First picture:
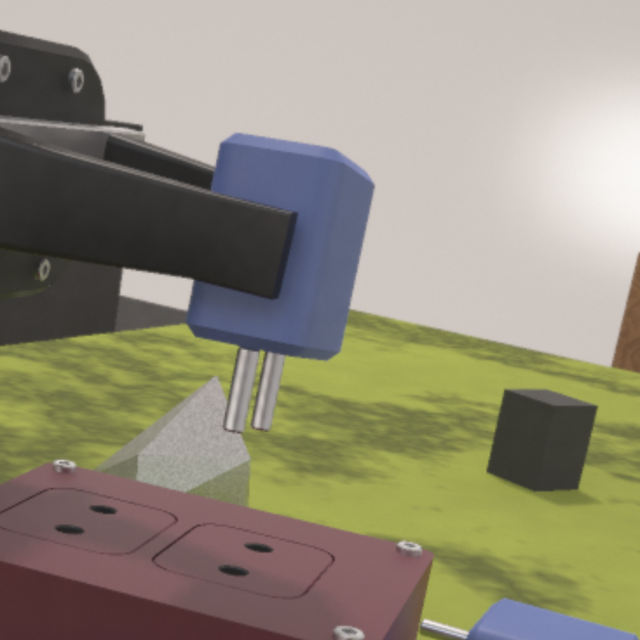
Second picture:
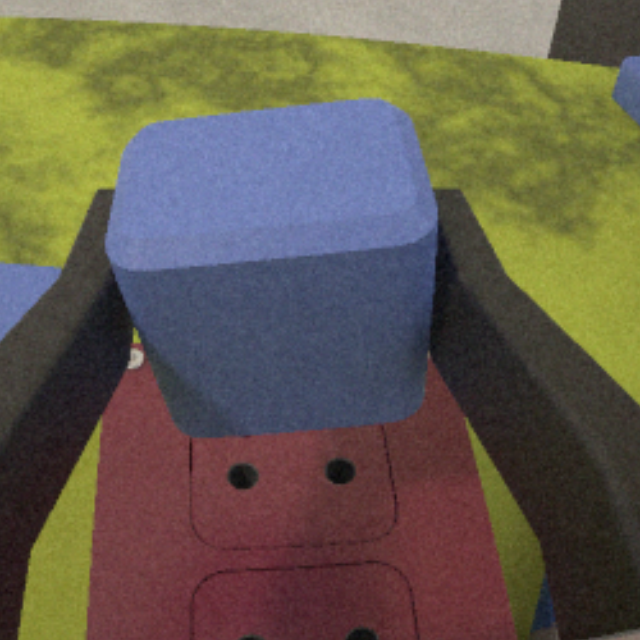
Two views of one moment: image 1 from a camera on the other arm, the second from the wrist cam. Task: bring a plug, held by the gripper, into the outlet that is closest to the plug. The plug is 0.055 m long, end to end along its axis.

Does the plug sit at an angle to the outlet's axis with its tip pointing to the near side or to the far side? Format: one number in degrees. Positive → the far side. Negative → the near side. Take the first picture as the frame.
-8

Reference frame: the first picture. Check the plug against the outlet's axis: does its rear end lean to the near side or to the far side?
Far side

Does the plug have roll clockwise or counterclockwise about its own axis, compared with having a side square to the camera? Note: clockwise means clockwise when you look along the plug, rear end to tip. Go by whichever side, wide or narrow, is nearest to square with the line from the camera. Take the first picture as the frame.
Clockwise

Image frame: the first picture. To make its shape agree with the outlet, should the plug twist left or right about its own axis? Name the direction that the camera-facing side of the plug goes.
Right

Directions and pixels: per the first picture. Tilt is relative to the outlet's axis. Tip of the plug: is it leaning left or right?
Left.

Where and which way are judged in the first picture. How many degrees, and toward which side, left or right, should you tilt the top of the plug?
2 degrees, left

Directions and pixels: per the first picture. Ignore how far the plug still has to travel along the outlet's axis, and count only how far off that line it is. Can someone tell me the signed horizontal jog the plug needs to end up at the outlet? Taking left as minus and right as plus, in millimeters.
+4.3 mm

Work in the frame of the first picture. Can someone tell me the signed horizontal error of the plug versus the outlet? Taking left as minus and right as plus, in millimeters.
-4.3 mm
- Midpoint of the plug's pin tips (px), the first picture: (246, 430)
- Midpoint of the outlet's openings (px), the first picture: (246, 558)
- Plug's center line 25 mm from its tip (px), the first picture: (271, 306)
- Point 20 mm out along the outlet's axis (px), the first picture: (262, 465)
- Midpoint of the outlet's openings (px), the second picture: (291, 473)
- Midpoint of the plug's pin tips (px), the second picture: (304, 423)
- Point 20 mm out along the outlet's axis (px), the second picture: (298, 420)
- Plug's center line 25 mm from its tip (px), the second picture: (290, 331)
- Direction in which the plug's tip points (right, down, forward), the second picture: [0.14, 0.76, 0.64]
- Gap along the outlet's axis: 26.2 mm
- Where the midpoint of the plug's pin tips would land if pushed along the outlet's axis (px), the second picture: (294, 493)
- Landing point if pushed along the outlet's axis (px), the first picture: (226, 554)

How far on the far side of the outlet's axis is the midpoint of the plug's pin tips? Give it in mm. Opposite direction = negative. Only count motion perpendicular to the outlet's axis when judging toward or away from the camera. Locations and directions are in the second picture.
-4.2

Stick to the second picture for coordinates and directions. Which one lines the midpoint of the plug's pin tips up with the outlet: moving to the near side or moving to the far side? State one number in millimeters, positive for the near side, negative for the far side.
-4.2

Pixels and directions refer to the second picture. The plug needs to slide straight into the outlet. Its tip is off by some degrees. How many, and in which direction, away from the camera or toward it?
2 degrees, away from the camera.
